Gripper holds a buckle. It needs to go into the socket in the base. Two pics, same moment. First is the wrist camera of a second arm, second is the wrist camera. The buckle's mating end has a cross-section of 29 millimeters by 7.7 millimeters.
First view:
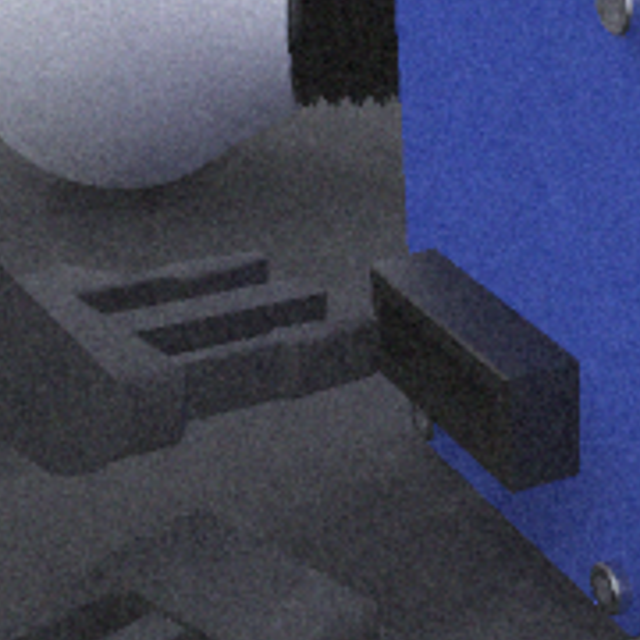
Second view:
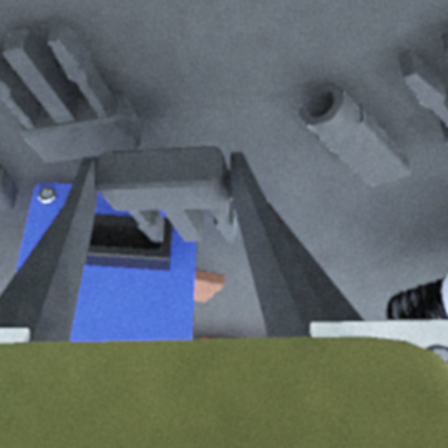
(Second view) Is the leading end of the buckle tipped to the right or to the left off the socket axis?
right
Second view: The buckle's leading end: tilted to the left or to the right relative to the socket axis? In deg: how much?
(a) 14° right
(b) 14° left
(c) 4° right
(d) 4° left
a
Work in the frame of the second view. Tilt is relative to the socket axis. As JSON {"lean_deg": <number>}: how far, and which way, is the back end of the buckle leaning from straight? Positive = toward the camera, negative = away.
{"lean_deg": 6}
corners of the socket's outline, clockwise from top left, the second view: (71, 219), (163, 224), (161, 250), (67, 244)
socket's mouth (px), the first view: (436, 374)
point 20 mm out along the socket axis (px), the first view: (281, 414)
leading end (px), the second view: (194, 229)
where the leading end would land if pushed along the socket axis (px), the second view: (194, 236)
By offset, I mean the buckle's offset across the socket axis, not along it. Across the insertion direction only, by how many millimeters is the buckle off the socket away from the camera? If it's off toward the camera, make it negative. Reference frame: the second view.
-2.5 mm
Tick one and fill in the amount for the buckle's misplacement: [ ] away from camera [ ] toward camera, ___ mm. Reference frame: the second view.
Toward camera, 2.5 mm
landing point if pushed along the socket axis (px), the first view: (348, 303)
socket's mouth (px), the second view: (115, 234)
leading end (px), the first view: (314, 311)
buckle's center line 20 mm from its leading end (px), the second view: (179, 206)
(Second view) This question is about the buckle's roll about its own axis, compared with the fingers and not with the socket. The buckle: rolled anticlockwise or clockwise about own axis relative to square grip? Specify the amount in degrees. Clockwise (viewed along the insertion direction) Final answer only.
6° clockwise
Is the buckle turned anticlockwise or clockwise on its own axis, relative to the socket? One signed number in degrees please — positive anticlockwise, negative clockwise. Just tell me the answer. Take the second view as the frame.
-1
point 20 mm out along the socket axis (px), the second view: (109, 204)
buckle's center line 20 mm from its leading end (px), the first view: (182, 340)
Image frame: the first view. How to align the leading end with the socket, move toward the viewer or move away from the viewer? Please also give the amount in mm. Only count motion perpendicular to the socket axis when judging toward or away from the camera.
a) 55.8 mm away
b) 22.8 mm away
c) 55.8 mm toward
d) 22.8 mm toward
d
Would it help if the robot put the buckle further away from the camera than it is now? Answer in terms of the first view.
No
